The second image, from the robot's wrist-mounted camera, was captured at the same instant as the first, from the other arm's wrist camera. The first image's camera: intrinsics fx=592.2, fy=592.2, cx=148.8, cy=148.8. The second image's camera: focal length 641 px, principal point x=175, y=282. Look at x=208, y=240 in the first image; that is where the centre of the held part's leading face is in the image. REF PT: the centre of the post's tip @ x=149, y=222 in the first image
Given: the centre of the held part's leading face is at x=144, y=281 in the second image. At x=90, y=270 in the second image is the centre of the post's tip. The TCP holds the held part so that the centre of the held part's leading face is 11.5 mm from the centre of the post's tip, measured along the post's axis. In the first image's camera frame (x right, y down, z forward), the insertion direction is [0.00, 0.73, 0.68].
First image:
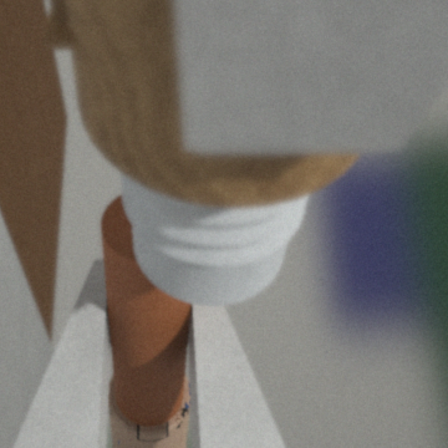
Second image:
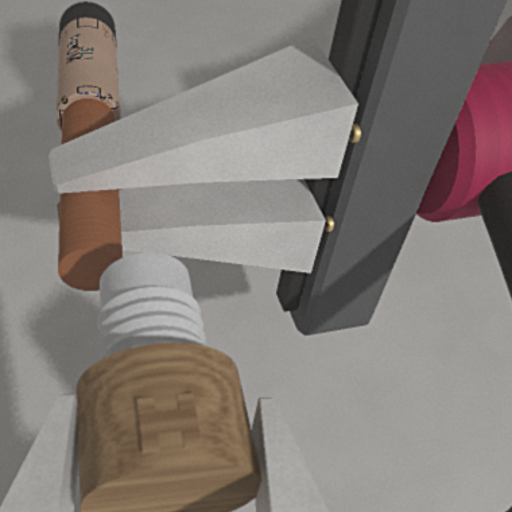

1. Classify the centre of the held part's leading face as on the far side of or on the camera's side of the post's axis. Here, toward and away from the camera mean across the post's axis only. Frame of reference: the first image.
Camera's side
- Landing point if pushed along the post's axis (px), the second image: x=141, y=245
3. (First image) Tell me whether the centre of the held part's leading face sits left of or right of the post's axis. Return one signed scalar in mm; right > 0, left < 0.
9.1
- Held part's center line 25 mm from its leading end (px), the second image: x=156, y=374
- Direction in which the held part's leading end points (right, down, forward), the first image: [0.02, 0.71, 0.71]
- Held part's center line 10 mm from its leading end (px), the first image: x=212, y=193
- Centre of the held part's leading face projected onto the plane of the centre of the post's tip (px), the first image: x=203, y=287
